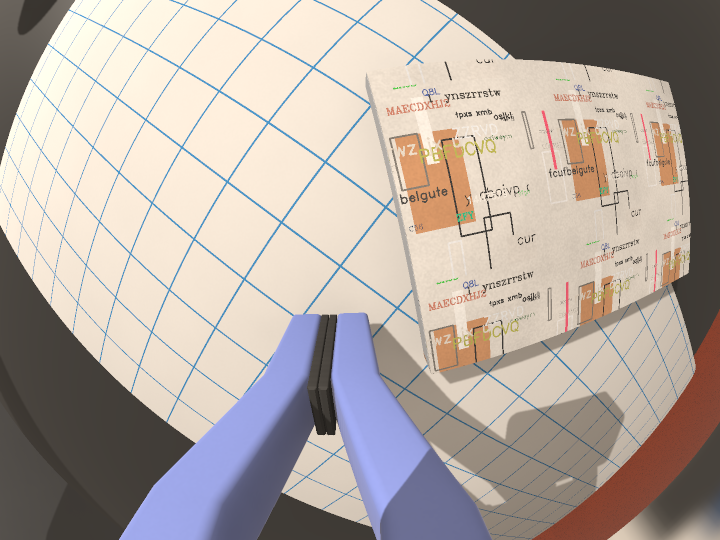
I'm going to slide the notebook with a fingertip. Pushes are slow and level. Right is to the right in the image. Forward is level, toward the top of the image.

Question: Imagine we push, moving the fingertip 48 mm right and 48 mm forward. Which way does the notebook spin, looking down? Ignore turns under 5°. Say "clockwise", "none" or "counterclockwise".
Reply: clockwise

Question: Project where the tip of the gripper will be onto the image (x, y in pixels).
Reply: (495, 181)
